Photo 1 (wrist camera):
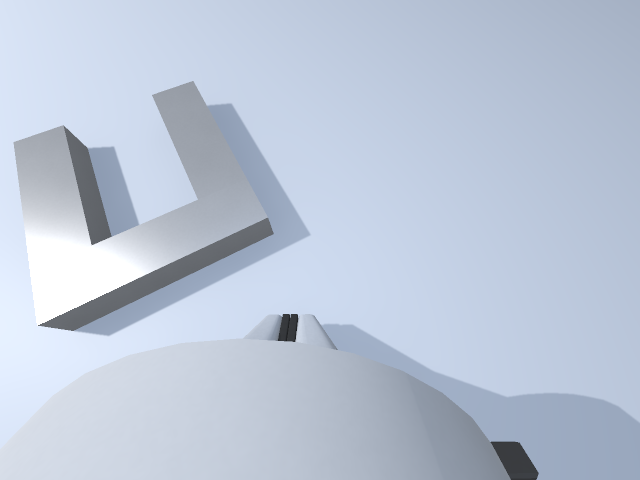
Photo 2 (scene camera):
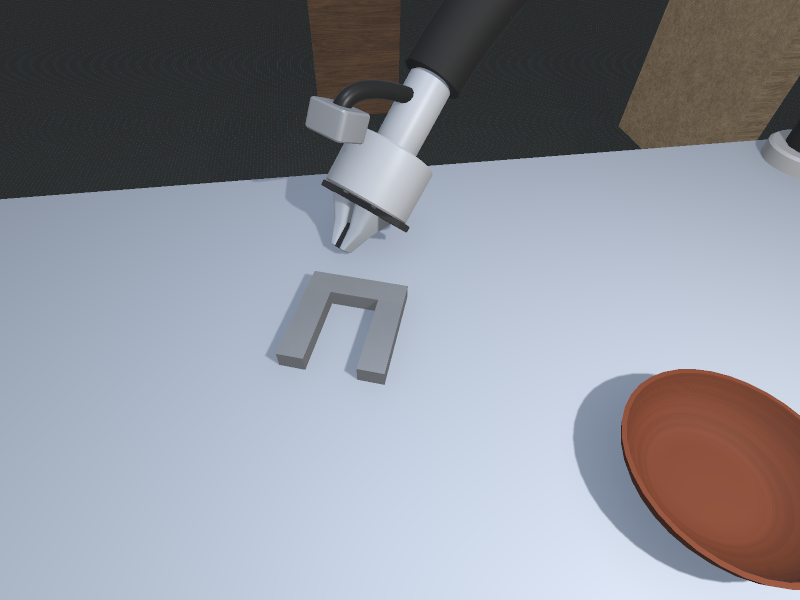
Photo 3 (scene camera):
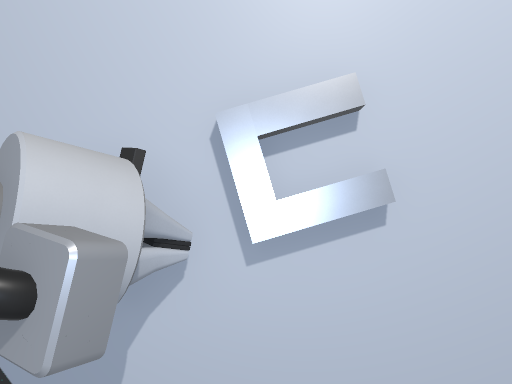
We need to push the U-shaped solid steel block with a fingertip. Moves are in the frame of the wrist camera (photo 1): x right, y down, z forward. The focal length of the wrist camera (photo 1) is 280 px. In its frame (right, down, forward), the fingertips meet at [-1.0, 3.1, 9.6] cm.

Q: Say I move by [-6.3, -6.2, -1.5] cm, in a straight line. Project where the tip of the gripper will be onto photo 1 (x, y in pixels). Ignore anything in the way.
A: [68, 130]

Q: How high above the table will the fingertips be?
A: 4.8 cm

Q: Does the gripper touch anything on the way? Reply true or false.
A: false
